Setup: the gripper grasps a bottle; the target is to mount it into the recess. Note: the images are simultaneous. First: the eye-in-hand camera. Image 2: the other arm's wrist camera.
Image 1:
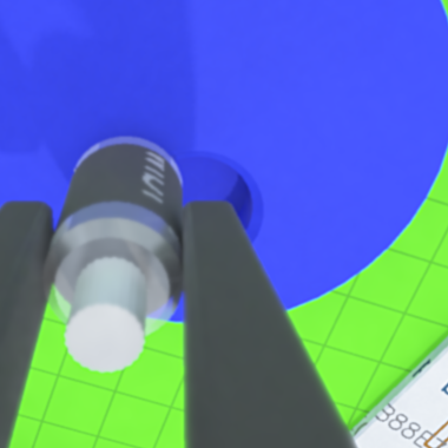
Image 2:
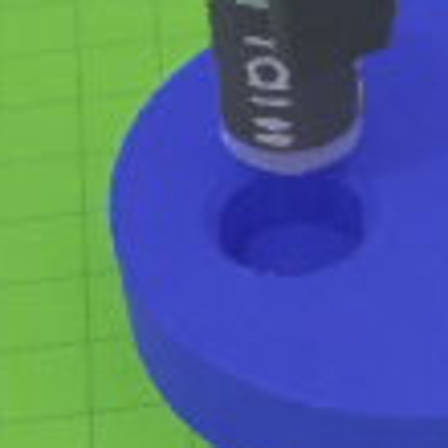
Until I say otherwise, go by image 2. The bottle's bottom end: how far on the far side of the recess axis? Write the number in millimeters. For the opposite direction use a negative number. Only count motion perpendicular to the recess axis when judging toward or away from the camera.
14.2
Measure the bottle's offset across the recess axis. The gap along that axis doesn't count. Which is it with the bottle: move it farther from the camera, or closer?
Move it closer to the camera, 14.2 mm.
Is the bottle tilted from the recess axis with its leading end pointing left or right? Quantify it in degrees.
Left, 0.7°
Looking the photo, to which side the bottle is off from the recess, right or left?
Right
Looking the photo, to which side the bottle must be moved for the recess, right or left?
Left
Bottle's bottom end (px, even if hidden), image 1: (127, 184)
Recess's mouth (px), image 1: (197, 212)
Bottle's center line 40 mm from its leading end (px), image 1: (110, 301)
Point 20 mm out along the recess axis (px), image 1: (200, 266)
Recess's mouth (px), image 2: (290, 212)
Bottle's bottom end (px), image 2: (292, 135)
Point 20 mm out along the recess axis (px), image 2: (279, 99)
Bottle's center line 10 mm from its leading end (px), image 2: (288, 79)
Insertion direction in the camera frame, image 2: [0.05, 0.64, 0.77]
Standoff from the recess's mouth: 1.6 mm
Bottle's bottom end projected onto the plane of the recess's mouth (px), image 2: (293, 144)
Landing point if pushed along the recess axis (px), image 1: (128, 180)
